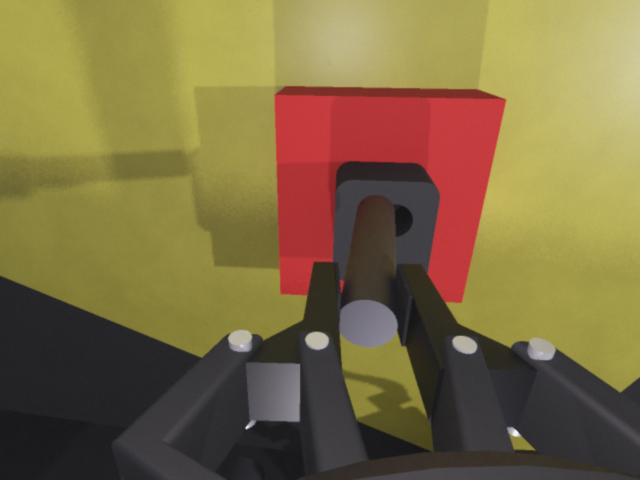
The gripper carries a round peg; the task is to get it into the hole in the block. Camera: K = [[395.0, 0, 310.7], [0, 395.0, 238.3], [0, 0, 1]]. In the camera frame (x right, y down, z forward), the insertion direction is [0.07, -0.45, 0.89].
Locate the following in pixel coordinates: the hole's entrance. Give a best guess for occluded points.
[394, 221]
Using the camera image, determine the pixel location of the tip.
[375, 212]
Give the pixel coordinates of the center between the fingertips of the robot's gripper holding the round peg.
[365, 286]
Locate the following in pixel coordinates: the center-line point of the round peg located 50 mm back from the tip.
[370, 280]
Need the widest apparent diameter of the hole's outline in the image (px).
37 px
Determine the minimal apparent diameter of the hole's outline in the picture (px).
32 px
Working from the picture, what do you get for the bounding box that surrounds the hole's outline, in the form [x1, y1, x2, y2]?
[376, 204, 412, 237]
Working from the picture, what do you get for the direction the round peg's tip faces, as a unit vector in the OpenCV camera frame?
[0.17, -0.47, 0.87]
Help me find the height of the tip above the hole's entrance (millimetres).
16 mm
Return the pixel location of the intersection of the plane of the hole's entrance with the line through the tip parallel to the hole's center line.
[372, 198]
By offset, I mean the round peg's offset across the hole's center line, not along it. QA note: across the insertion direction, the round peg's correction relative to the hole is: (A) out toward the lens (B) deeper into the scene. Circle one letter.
B
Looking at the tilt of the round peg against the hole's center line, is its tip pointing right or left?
Right
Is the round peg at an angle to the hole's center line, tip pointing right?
Yes
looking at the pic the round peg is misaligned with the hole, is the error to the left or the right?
to the left
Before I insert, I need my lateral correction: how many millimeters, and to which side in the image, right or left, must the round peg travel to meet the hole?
7 mm, right
